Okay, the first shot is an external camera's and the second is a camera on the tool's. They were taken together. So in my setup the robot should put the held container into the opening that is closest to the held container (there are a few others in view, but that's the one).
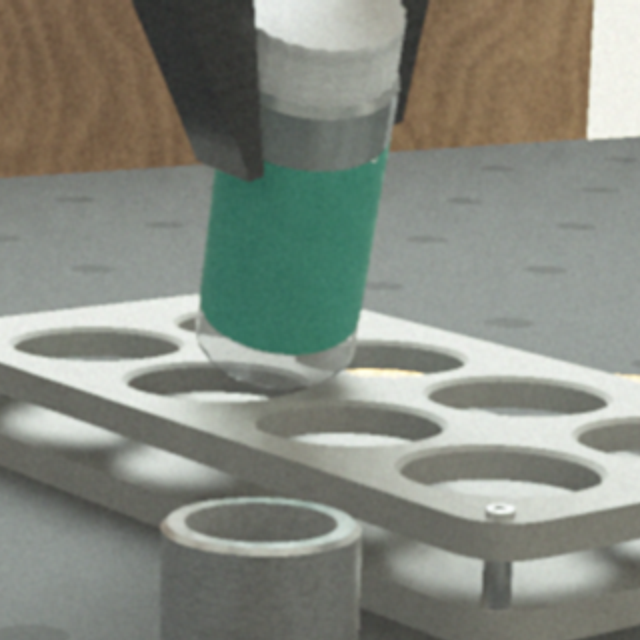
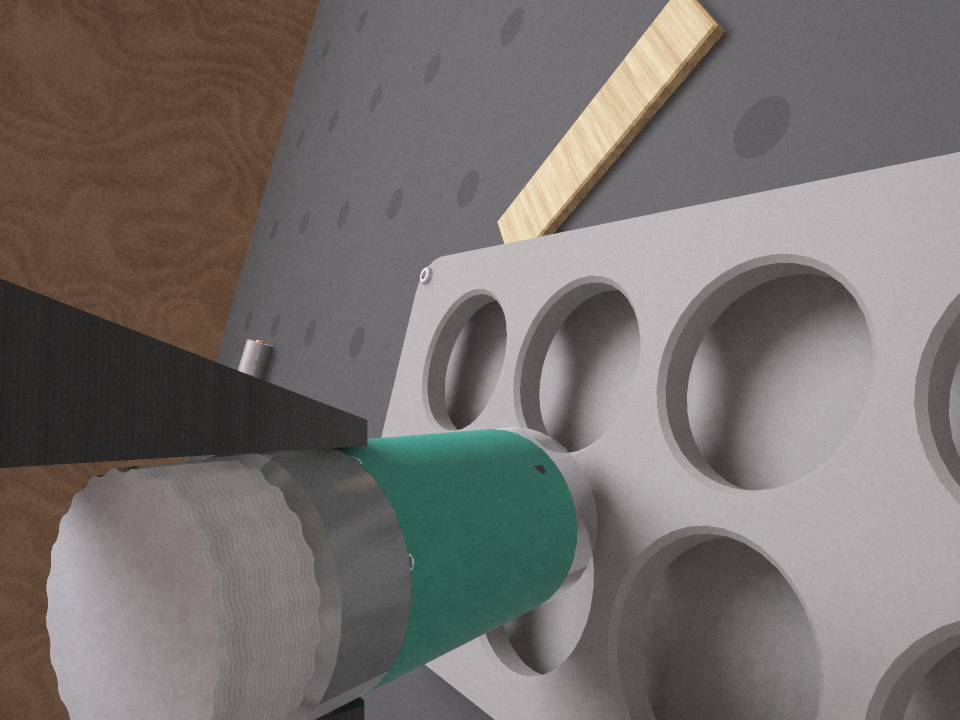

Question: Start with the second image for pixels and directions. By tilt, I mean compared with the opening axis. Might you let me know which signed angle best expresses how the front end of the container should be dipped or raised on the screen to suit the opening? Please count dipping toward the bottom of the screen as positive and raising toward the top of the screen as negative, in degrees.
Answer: +14°
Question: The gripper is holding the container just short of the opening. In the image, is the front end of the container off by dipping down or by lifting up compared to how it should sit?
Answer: up
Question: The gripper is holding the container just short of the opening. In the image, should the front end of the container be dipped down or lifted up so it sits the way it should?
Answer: down
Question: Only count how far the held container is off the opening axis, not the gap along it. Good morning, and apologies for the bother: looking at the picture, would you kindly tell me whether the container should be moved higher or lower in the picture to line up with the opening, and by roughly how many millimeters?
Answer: Lower, by 11.8 mm
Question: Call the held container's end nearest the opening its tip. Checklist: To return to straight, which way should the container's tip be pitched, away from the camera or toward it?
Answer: The tip should be pitched 22° toward the camera.
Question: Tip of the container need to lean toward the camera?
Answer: Yes
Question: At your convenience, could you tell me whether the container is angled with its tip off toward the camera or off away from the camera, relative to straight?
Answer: Away
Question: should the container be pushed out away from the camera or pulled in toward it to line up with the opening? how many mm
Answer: pushed out away from the camera, 4.8 mm
